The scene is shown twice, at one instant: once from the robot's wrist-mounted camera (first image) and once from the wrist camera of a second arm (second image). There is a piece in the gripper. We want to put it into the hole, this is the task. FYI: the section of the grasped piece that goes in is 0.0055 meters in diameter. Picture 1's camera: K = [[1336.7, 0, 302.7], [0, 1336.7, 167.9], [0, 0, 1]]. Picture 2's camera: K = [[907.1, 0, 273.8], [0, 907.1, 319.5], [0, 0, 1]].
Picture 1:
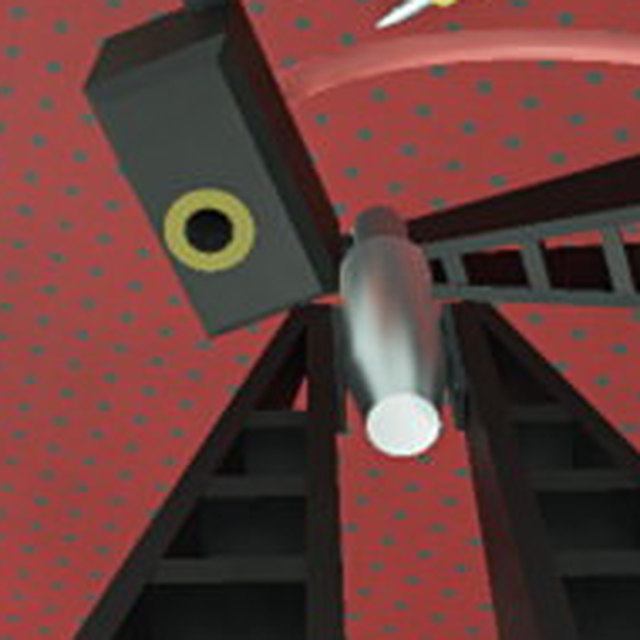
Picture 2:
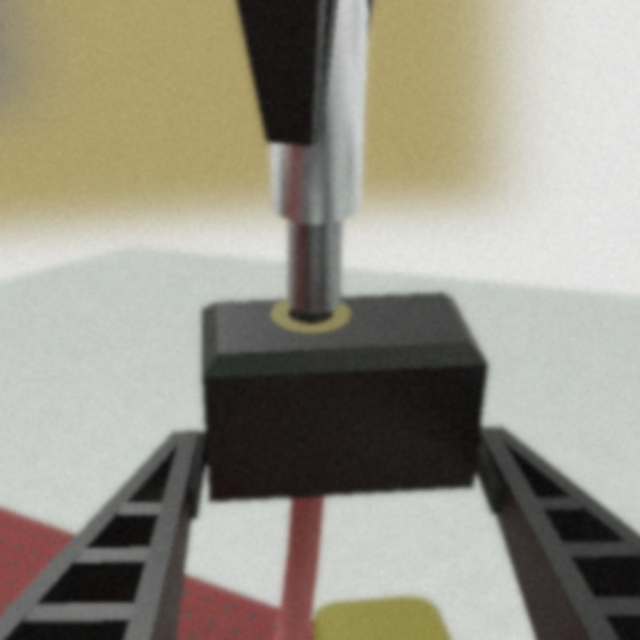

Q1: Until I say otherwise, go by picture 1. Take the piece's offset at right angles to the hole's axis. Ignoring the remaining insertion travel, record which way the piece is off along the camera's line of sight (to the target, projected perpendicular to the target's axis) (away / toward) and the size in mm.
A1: Toward, 6 mm
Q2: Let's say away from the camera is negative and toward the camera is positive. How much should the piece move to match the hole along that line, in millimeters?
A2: -6 mm
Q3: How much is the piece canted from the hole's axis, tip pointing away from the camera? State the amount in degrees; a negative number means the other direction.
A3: 0
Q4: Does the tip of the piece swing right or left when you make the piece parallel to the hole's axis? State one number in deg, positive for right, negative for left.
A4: 0
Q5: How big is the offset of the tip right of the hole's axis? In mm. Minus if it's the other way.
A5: 18
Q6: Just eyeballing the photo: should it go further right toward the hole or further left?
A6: It should go further left.
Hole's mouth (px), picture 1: [209, 230]
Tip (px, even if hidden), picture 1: [379, 226]
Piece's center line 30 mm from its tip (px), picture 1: [398, 383]
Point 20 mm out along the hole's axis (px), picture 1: [195, 318]
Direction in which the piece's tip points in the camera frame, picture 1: [0.00, -0.39, 0.92]
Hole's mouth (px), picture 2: [310, 313]
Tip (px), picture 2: [314, 308]
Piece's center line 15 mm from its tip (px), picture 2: [315, 166]
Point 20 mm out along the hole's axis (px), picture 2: [312, 160]
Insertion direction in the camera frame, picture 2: [0.01, 0.88, 0.48]
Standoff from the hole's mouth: 11 mm
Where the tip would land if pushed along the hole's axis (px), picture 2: [313, 398]
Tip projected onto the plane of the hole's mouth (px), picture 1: [373, 184]
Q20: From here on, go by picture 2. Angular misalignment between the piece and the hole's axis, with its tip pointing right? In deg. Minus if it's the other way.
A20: 0
